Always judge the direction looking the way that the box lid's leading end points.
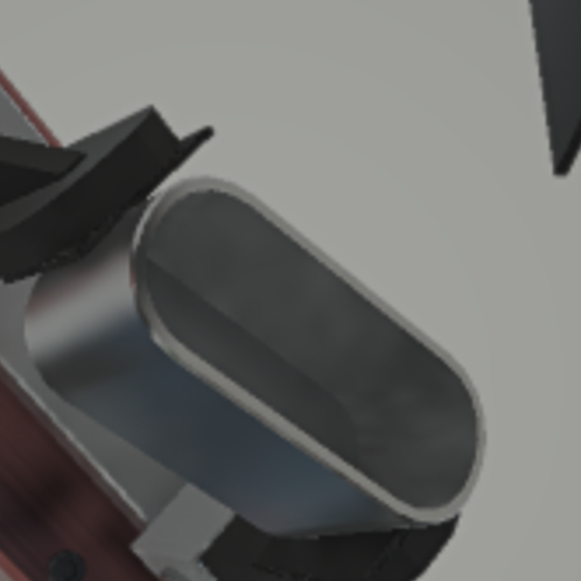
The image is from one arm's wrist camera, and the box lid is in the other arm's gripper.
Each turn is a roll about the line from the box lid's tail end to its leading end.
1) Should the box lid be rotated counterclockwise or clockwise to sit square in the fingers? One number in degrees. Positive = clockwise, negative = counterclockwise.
-15
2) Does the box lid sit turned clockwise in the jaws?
Yes
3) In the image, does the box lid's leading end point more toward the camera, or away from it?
Toward
